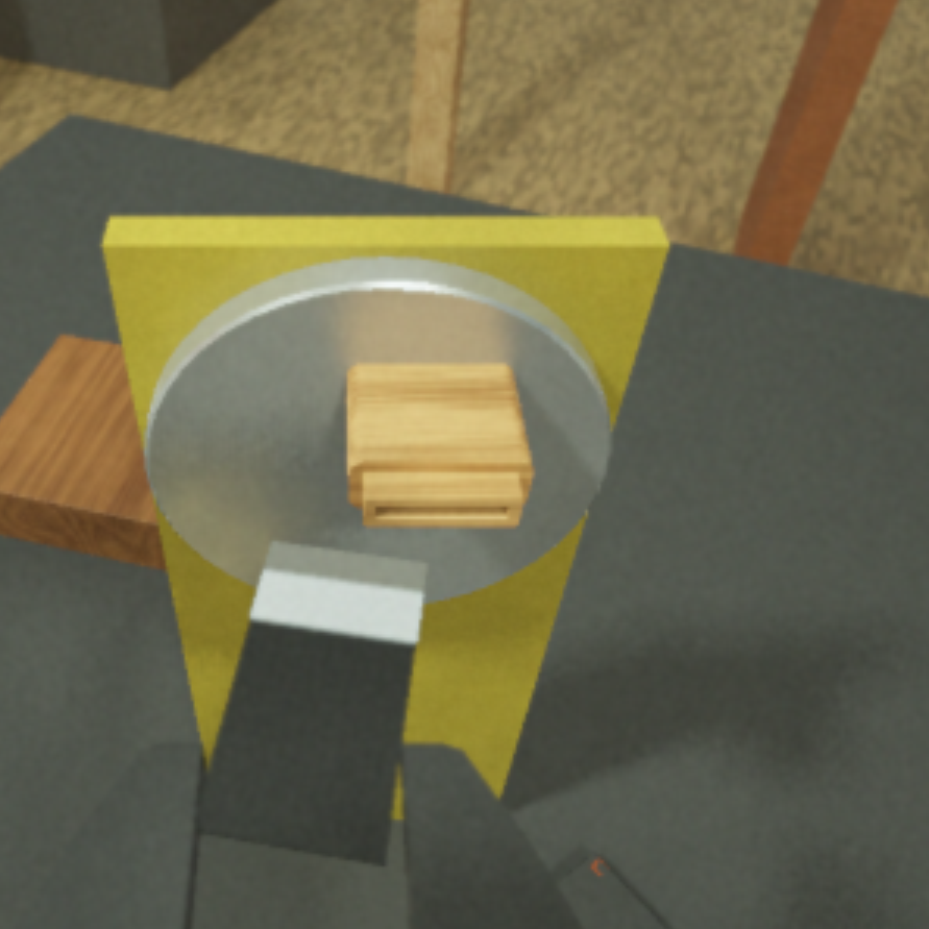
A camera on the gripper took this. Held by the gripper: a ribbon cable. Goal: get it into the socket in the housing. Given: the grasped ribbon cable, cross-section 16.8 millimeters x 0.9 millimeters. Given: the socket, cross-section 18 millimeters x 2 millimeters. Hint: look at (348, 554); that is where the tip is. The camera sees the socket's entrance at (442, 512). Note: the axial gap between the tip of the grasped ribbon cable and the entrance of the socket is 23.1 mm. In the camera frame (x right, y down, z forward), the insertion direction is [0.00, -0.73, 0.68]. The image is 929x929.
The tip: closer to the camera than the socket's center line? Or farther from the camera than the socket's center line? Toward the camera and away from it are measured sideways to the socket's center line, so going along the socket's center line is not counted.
Closer

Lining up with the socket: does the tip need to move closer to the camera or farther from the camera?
Farther
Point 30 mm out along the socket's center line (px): (463, 705)
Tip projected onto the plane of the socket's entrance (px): (345, 407)
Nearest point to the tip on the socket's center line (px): (458, 655)

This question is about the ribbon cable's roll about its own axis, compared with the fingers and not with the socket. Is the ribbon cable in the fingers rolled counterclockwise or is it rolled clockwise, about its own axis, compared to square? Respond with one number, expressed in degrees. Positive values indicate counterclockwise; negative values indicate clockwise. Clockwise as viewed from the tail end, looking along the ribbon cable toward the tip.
0

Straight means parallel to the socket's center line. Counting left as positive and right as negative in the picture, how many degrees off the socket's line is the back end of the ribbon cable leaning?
10°

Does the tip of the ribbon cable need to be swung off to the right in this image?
No.

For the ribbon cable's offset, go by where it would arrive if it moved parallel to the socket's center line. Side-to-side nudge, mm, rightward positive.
12 mm

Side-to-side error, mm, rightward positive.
-12 mm
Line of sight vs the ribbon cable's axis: 52 deg
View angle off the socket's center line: 49 deg
